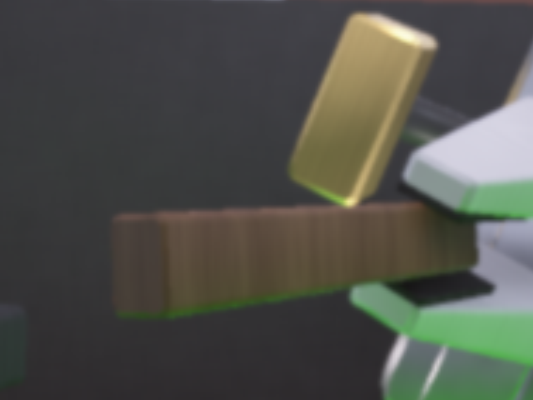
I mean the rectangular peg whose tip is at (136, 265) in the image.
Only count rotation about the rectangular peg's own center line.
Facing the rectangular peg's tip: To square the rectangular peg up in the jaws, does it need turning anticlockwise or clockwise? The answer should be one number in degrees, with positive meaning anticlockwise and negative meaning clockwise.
-29.4
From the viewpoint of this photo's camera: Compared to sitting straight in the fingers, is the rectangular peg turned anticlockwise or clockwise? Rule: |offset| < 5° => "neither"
Anticlockwise
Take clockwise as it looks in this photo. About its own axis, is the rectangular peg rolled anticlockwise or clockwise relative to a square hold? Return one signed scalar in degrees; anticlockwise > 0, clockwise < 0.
29.4
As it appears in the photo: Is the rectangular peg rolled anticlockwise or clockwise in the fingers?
Anticlockwise
